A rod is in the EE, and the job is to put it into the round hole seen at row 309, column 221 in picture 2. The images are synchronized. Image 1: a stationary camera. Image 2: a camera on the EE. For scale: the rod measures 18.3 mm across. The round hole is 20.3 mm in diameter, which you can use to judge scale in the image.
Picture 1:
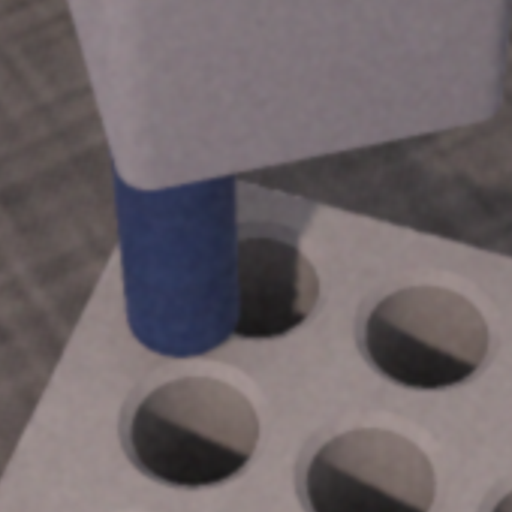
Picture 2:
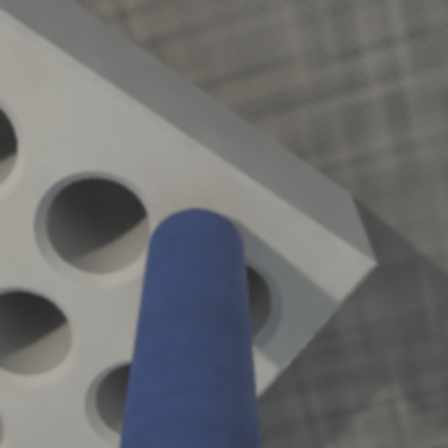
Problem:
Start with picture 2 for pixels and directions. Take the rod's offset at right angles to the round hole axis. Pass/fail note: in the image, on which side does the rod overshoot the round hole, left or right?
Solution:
Left

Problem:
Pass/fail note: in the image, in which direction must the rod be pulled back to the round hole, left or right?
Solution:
Right

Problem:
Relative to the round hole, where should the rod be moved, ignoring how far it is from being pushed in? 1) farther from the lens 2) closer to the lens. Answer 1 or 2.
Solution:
1
